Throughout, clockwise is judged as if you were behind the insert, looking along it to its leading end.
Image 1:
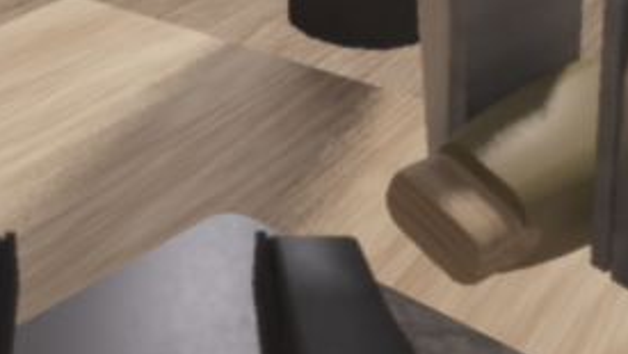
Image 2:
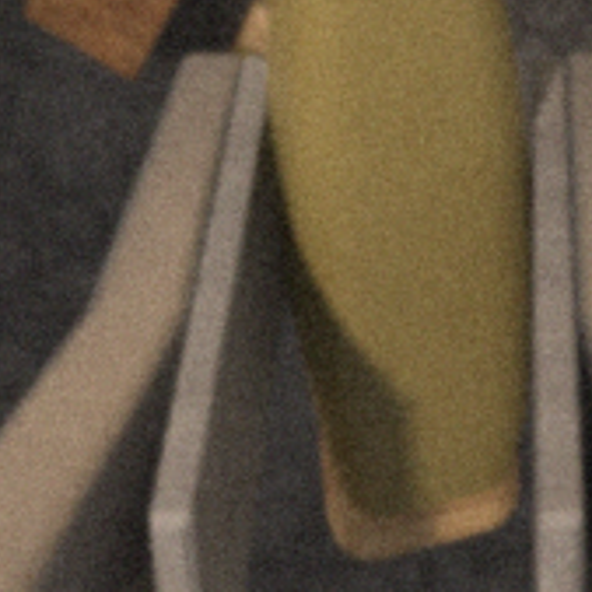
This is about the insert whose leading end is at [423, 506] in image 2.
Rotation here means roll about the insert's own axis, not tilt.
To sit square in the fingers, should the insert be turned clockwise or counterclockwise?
clockwise

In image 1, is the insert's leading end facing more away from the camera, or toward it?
toward
